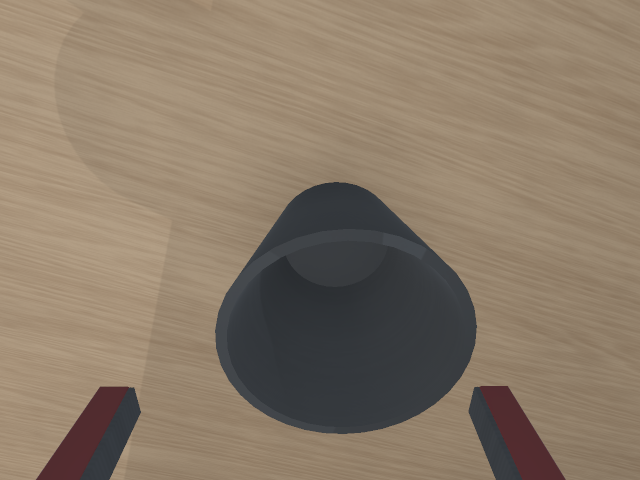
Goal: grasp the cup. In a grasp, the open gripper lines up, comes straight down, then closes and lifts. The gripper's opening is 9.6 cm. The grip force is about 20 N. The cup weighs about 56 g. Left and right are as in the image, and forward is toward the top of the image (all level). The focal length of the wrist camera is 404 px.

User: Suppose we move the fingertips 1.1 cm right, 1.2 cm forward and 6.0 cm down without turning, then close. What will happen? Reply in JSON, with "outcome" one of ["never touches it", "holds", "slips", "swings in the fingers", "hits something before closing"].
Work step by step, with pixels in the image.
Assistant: Open fingertips: [217, 259] and [452, 259]
Their height above the table: 2.6 cm
Way in: clear.
The fingers overlap it by 4.8 cm from their tips.
Width at the pads: 7.6 cm
Once gripped, the pads press on it head-on.
Weight: about 56 g
Center of mass: [339, 277], 0.4 cm horizontally from the middle of where it's gripped
The pads can hold that.
Answer: {"outcome": "holds"}
